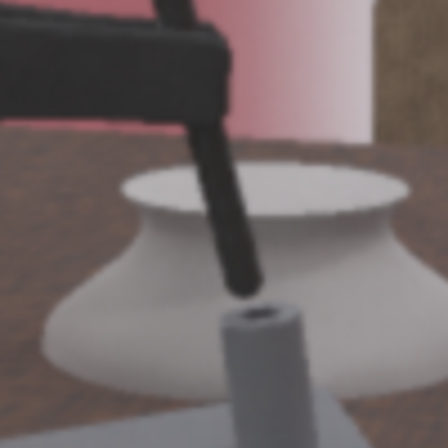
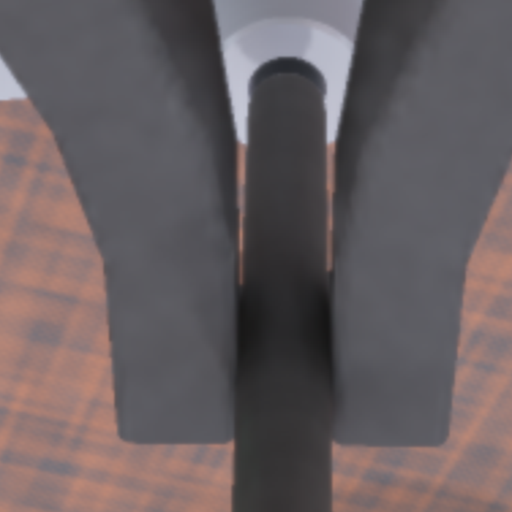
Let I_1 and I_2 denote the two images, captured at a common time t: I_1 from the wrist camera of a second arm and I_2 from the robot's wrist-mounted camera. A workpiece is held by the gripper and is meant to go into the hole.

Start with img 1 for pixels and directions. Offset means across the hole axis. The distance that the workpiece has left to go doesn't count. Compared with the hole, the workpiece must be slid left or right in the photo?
Right
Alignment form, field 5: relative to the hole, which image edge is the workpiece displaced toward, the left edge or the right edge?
Left edge
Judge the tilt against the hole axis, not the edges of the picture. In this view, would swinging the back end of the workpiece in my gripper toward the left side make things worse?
Yes
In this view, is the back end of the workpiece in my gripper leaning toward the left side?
Yes
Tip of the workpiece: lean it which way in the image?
Left
